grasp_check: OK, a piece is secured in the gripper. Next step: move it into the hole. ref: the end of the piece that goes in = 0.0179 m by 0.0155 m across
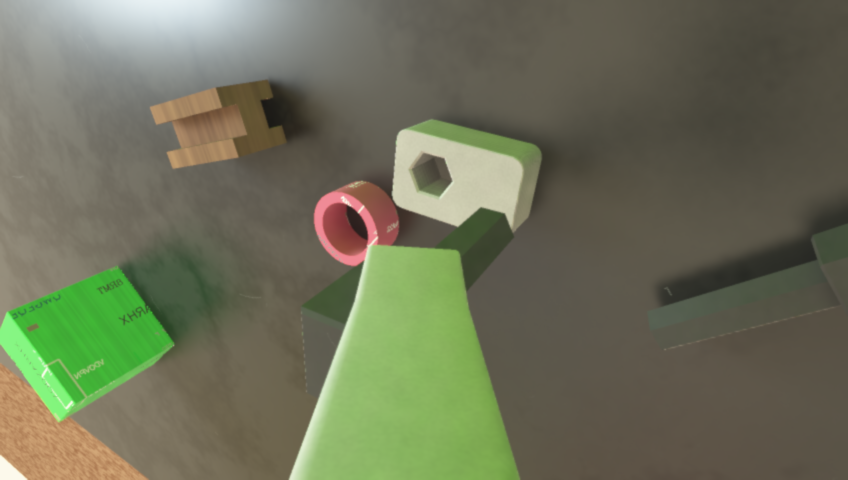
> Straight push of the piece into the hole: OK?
Not yet. Roll the piece 2.3 degrees clockwise, as seen from its rear end. Move the piece 39 mm left and 6 mm up in the image. Then guide it straight in.
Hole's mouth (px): [430, 175]
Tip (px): [490, 230]
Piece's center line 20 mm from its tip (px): [466, 253]
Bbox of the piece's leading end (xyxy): [467, 207, 513, 252]
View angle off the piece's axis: 31.5 degrees
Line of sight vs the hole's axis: 33.0 degrees
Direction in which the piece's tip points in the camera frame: [0.48, -0.39, 0.79]
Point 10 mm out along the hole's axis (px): [419, 182]
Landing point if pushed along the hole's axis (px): [518, 204]
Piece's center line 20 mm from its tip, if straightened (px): [465, 252]
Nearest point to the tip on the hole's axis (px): [394, 195]
